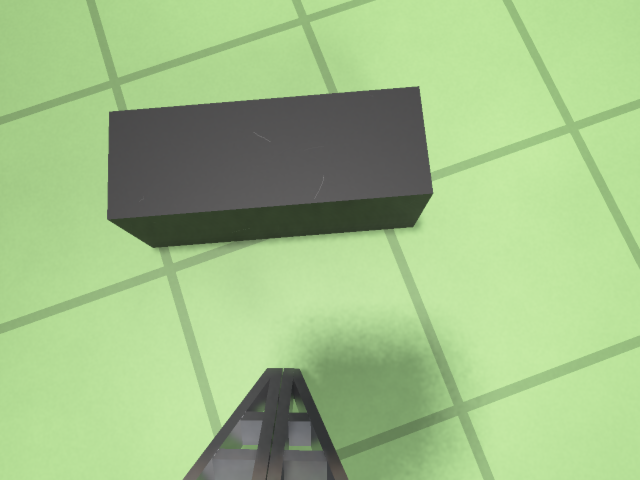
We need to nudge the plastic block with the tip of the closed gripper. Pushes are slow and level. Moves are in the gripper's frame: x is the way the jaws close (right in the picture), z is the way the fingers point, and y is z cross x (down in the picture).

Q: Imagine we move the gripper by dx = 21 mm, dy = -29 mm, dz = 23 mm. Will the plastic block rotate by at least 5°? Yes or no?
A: Yes
